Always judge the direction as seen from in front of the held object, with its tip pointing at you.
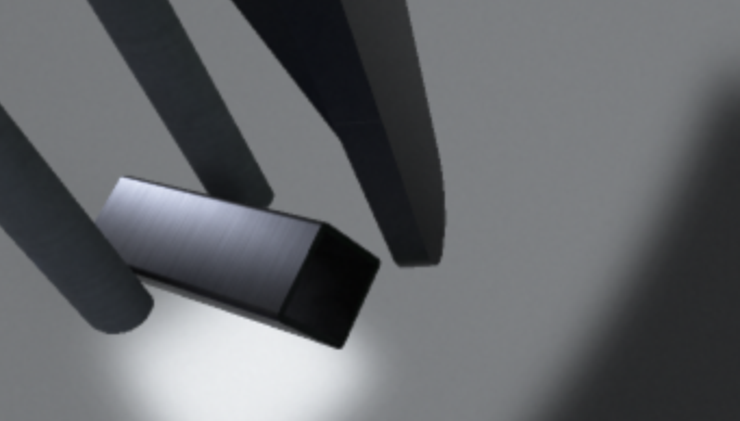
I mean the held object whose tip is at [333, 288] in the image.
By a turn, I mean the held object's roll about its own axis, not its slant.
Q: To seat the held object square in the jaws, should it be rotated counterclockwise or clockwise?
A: clockwise
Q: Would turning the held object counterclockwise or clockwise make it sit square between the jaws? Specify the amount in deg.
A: clockwise, 23.2 deg
